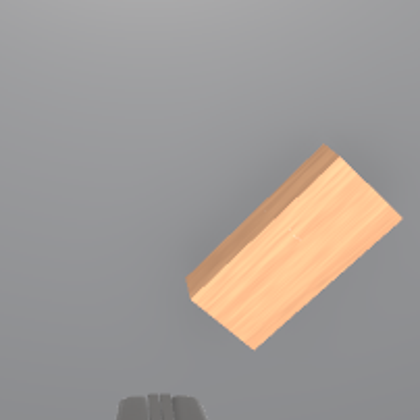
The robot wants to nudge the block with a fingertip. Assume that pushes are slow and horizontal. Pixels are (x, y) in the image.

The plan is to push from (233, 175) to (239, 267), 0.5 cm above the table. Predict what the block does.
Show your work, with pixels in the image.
In the image, it goes mostly down.
The center of mass is at (287, 250). Projected to the push's height, it's at (285, 245).
The push's line passes left of the center of mass.
Pushing down, left of the center of mass, turns it counterclockwise.
Answer: It slides, and turns counterclockwise by about 25° (seen from above).
